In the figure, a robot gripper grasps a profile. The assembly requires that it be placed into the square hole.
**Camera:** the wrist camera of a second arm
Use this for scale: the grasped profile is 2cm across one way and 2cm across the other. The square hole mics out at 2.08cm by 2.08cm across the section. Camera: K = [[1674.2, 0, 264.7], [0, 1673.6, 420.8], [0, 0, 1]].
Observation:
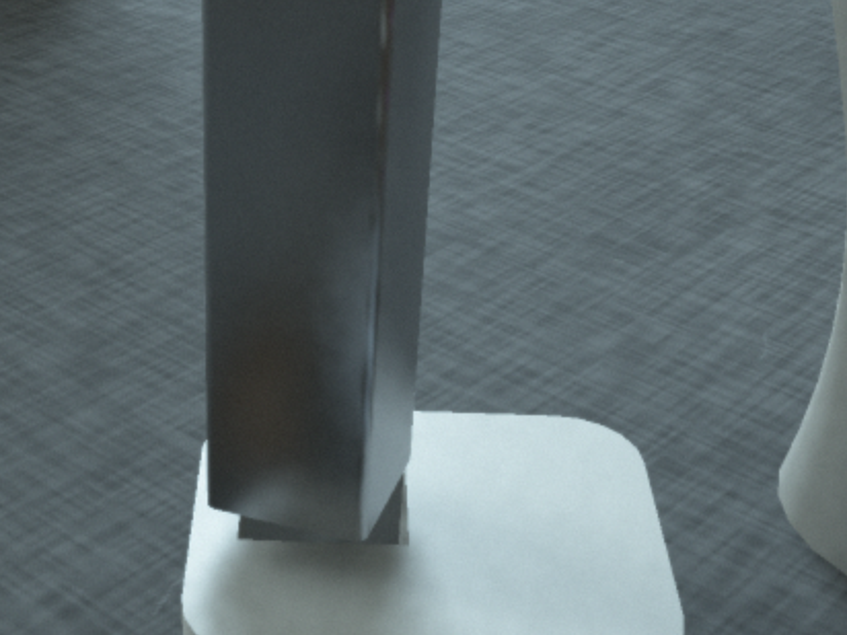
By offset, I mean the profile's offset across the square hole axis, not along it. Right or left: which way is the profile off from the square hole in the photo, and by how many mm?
Left, 2 mm
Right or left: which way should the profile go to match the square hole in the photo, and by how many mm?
Right, 2 mm
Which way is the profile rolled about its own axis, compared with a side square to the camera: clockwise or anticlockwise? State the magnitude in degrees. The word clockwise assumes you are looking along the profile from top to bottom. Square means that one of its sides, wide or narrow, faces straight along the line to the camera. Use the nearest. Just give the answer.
clockwise, 18°
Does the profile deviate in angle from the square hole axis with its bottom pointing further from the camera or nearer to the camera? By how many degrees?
0°
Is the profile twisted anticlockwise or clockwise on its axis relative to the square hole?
clockwise
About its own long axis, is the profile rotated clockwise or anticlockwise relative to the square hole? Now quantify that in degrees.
clockwise, 18°
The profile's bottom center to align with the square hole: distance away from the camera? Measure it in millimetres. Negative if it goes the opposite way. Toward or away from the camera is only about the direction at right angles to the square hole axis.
+5
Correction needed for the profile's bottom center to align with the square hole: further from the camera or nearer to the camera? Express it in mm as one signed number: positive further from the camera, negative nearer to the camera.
+5
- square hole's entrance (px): (324, 492)
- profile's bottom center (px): (310, 479)
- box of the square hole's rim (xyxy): [237, 444, 409, 545]
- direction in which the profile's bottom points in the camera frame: [-0.01, 0.84, 0.54]
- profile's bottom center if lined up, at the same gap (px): (325, 455)
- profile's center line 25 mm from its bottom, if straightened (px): (316, 298)
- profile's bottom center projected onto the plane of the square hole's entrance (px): (309, 516)
